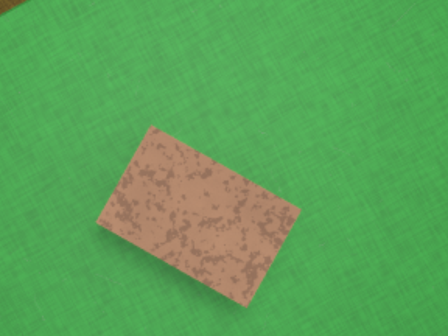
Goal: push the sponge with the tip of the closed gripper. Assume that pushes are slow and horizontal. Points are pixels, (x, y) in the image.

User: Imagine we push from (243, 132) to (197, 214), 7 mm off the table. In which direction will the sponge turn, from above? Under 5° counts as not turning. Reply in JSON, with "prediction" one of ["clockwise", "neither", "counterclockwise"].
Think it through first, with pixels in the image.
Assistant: In the image, it goes mostly down.
The center of mass is at (197, 215).
The push's line passes through the center of mass.
Pushing down, through the center of mass, slides it with almost no turn.
Answer: {"prediction": "neither"}
